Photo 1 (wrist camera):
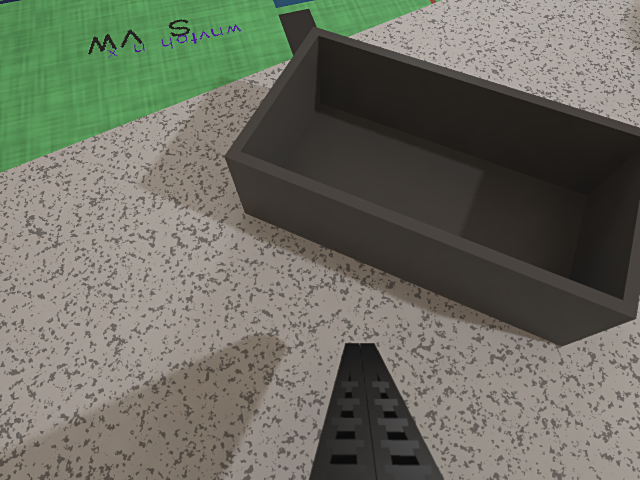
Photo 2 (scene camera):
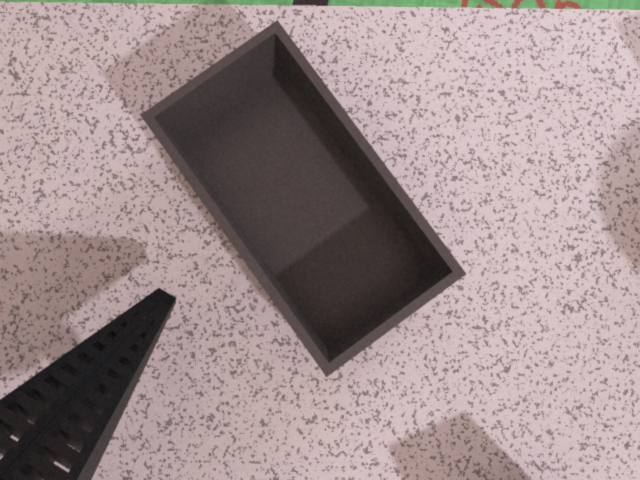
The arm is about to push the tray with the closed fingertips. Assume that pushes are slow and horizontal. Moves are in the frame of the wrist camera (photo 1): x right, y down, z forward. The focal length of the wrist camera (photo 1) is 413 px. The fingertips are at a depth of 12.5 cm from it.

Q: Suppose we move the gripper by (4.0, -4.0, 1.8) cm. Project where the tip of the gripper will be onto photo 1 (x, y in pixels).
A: (470, 219)

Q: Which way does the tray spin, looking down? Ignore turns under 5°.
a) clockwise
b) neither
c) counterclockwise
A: c
